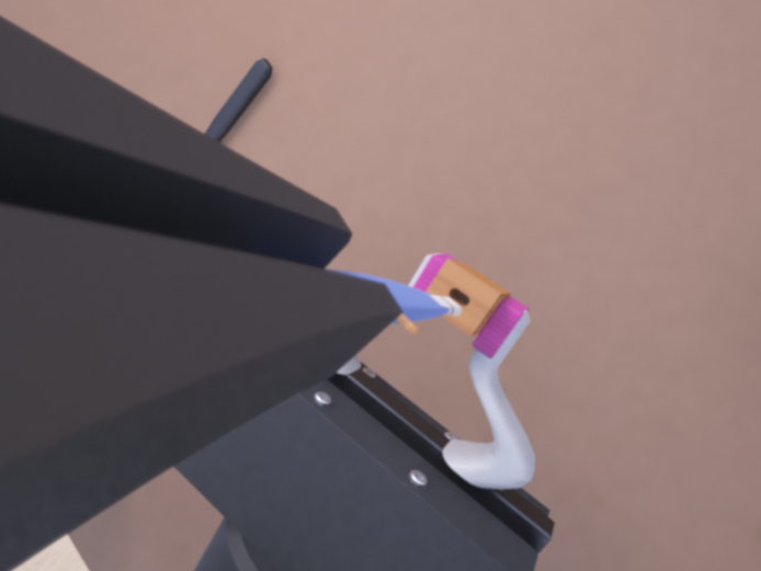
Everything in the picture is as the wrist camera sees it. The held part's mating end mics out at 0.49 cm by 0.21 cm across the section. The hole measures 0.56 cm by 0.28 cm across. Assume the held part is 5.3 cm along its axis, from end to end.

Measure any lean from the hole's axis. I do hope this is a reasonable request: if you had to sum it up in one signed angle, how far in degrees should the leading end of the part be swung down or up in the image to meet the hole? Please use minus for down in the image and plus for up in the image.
+4.3°
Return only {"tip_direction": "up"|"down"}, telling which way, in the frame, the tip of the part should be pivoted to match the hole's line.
{"tip_direction": "up"}
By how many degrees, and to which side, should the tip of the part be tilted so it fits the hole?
17.1° to the left
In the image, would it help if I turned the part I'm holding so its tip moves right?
No
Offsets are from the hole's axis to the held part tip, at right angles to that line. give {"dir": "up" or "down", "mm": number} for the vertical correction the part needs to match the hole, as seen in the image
{"dir": "up", "mm": 1.9}
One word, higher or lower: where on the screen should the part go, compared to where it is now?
higher
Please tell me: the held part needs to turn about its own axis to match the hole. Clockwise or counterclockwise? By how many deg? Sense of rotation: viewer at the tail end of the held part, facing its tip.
Counterclockwise, 1.8°
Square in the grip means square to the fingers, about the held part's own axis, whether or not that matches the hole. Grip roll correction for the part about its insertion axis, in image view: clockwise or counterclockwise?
clockwise
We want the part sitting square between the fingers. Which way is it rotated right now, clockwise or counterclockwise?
Right now it's rotated counterclockwise, by 16.6°.
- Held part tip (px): (452, 306)
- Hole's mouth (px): (459, 297)
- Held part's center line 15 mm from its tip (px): (413, 301)
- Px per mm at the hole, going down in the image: 4.1
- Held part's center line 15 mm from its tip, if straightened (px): (435, 308)
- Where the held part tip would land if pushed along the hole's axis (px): (470, 304)
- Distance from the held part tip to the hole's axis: 3.2 mm
